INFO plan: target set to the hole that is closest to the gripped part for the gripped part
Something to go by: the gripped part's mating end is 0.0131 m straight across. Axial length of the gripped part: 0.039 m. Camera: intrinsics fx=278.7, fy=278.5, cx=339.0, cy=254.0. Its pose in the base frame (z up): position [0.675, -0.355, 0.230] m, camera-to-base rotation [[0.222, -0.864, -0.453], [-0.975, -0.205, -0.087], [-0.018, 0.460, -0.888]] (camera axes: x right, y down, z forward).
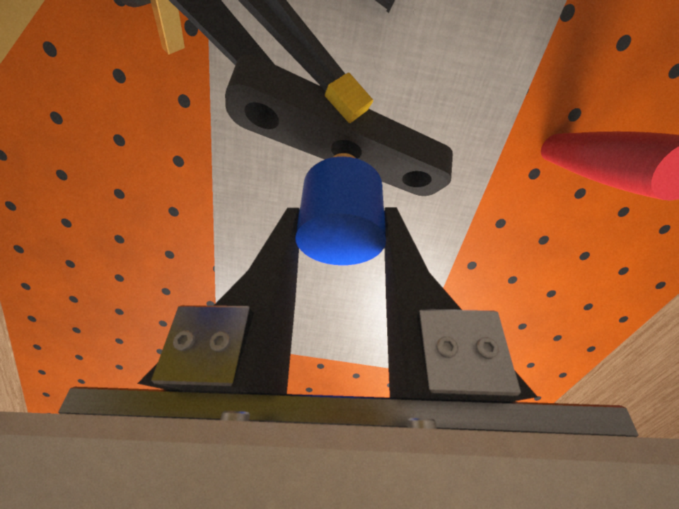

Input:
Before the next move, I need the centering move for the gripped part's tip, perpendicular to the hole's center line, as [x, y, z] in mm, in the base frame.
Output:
[-1.8, 0.1, -1.9]
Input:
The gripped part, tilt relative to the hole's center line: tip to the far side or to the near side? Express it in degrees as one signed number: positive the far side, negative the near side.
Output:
16
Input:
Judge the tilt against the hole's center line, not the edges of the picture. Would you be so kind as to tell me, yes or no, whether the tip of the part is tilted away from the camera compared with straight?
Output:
Yes
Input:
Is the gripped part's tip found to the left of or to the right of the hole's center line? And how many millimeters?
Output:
0.2 mm right
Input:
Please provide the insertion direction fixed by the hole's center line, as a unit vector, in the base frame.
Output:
[0.72, 0.00, -0.70]
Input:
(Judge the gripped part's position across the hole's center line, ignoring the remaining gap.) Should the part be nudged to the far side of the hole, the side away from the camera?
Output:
Yes
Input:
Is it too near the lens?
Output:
Yes
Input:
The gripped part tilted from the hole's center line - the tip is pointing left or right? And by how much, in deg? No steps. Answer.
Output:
6 deg left
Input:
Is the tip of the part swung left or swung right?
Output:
It's swung left.
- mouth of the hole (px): [346, 150]
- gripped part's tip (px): [343, 165]
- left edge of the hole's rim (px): [330, 147]
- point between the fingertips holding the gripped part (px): [341, 211]
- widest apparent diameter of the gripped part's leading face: 30 px
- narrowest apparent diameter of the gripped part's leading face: 24 px
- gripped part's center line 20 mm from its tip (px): [342, 201]
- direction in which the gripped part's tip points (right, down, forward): [0.04, -0.85, 0.53]
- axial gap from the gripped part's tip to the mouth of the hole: 9.5 mm
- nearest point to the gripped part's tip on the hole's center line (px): [342, 169]
